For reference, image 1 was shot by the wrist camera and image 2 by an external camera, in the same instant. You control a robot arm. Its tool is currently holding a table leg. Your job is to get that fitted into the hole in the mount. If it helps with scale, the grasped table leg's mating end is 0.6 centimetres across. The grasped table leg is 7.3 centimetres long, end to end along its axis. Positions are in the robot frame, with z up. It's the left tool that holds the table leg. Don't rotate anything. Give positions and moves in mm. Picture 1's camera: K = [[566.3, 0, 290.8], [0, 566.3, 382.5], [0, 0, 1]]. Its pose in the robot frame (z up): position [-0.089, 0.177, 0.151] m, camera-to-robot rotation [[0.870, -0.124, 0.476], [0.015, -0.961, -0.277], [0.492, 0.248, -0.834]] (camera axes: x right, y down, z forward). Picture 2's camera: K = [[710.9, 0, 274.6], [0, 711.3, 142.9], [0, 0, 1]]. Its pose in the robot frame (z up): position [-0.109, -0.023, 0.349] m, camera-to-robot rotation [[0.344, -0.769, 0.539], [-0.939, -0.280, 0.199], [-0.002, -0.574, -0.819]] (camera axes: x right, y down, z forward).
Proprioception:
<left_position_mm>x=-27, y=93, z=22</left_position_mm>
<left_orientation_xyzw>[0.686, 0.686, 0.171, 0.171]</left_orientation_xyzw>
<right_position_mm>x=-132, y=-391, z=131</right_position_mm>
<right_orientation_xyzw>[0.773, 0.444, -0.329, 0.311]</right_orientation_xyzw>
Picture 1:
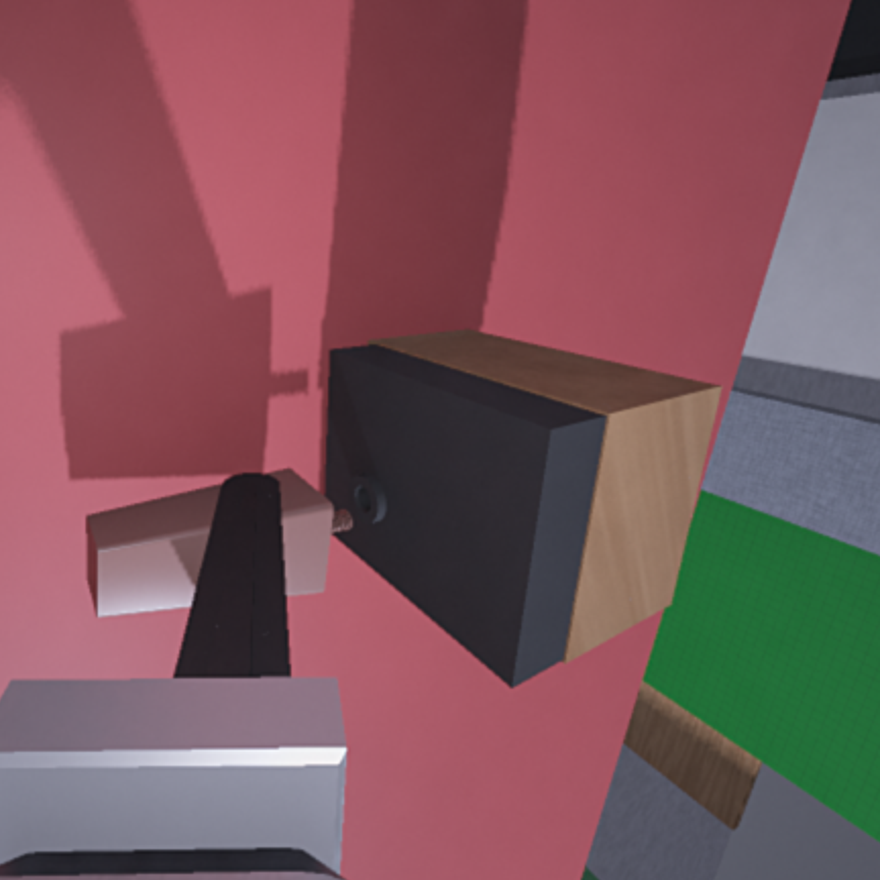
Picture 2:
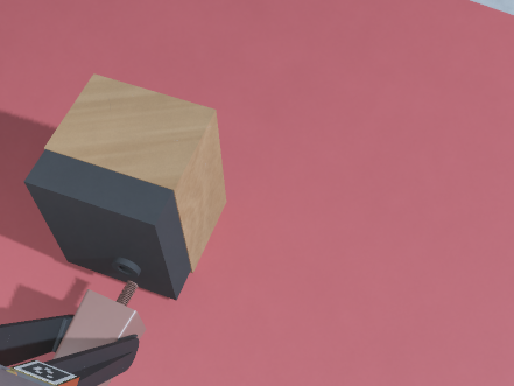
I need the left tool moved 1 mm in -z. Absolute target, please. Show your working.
Now at x=-27, y=93, z=22
Move by x=0, y=0, z=-1
x: -27 + 0 = -27
y: 93 + 0 = 93
z: 22 - 1 = 21
Final answer: x=-27, y=93, z=21
